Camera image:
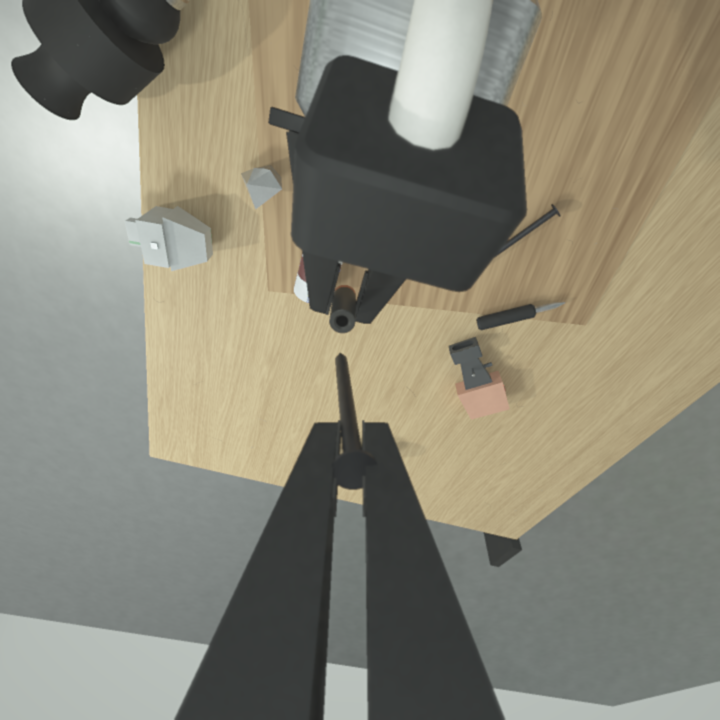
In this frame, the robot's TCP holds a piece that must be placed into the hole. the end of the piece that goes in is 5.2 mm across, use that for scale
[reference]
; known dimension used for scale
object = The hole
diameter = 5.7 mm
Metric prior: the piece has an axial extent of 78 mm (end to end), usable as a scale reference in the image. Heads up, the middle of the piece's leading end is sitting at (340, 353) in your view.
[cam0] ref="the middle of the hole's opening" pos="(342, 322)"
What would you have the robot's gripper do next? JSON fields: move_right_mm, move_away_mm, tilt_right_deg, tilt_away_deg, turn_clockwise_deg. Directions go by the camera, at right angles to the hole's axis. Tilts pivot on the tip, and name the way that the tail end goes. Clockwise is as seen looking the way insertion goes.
{"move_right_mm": -0.3, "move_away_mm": -8.6, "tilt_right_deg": -4, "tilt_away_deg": 10, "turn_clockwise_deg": 0}

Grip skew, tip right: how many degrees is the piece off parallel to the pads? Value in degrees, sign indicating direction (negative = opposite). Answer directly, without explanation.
-5
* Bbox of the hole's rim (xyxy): [335, 316, 348, 327]
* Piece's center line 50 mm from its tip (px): (347, 412)
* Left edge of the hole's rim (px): (335, 321)
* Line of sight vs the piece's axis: 22°
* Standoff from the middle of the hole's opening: 12.5 mm
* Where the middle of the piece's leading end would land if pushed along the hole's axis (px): (341, 339)
